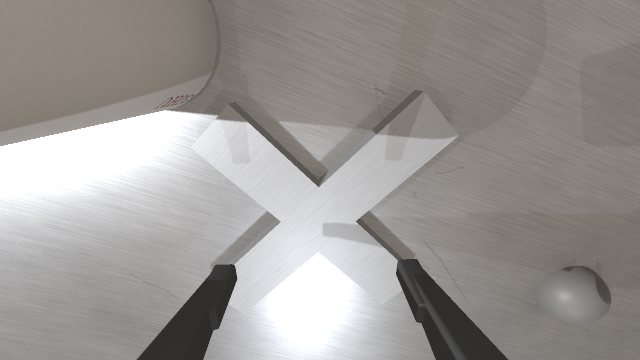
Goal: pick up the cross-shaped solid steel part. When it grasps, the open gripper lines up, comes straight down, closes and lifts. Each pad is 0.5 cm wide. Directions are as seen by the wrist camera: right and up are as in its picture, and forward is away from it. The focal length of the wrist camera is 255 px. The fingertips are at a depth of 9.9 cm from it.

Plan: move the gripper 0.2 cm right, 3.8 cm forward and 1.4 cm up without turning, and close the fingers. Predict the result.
It's held firmly, and lifts cleanly.

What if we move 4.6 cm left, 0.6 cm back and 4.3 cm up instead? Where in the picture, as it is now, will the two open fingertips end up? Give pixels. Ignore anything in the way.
(105, 159) and (276, 155)

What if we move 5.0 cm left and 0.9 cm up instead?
(108, 248) and (269, 243)

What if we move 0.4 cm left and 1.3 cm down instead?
(226, 306) and (386, 301)

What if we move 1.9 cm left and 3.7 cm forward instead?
(223, 246) and (340, 243)

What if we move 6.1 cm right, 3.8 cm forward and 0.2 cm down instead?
(373, 249) and (488, 246)

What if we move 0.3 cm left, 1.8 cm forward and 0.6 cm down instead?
(243, 271) and (378, 267)
